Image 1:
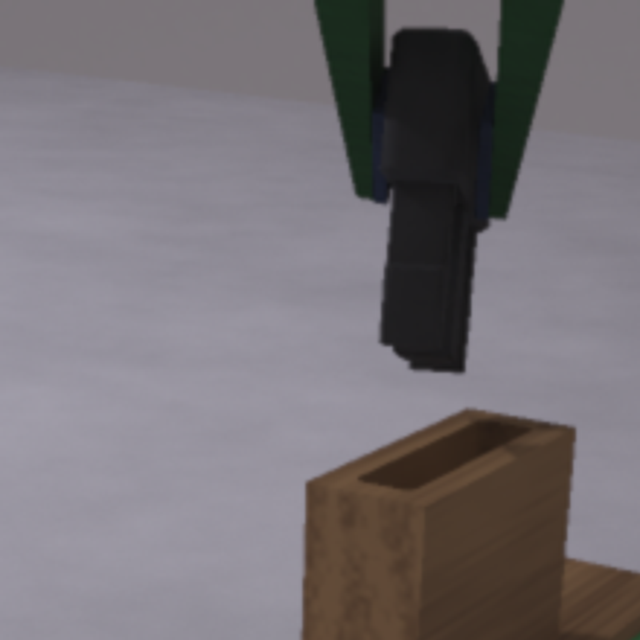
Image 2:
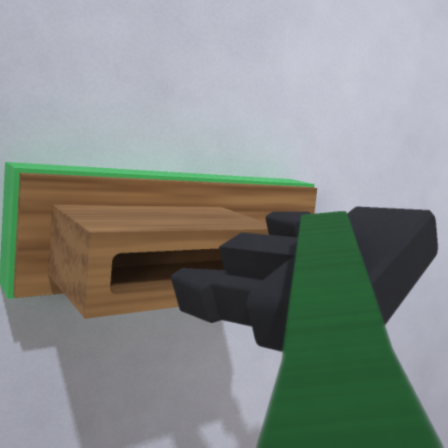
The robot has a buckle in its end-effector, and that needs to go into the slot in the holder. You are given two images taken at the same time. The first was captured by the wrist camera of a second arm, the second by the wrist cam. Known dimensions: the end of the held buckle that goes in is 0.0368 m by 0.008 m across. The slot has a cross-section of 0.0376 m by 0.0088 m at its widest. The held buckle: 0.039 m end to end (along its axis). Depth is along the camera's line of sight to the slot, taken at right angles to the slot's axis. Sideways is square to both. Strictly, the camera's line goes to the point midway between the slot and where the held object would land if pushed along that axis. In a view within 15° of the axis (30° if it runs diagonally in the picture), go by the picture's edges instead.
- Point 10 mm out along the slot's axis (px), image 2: [216, 280]
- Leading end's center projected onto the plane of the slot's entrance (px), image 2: [207, 243]
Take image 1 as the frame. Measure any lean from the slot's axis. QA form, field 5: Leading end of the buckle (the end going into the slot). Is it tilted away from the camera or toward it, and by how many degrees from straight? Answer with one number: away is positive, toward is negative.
-19°
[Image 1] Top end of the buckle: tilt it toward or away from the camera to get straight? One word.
toward
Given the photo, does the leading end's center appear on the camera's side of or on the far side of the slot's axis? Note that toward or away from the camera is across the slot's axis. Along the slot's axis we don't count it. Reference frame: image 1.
Far side
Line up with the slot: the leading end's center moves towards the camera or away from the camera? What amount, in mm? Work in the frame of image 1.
Towards, 4 mm
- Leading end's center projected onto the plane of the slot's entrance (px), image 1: [419, 442]
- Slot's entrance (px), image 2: [196, 268]
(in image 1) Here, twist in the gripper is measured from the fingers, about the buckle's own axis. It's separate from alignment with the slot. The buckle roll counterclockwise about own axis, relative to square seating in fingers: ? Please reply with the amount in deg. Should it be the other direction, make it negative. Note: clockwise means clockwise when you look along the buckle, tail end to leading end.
-1
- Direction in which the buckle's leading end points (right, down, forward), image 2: [-0.86, -0.04, 0.51]
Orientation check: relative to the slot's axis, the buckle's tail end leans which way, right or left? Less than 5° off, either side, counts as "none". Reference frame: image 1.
none
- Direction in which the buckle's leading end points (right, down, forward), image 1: [-0.09, 0.99, 0.11]
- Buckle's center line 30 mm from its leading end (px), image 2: [356, 271]
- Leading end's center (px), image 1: [424, 358]
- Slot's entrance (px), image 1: [448, 453]
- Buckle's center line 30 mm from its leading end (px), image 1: [444, 134]
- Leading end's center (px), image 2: [232, 255]
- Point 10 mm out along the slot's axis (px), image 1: [452, 381]
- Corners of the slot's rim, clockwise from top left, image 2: [112, 253], [266, 246], [263, 279], [109, 295]
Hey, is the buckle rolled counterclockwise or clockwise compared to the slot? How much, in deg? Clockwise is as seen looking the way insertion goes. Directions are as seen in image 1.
Counterclockwise, 20°
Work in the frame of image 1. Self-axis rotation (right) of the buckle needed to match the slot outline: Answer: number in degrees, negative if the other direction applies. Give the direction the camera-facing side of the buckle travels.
-20
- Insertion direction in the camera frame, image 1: [-0.03, 0.90, 0.43]
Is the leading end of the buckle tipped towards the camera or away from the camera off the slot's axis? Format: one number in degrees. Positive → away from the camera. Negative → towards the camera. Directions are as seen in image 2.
-13
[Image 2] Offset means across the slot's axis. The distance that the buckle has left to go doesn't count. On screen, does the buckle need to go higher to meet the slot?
No
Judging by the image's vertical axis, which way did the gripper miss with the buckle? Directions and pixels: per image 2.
Up
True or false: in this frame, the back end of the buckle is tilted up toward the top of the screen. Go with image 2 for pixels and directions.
True
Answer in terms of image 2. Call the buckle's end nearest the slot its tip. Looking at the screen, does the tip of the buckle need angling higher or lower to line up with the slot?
Higher
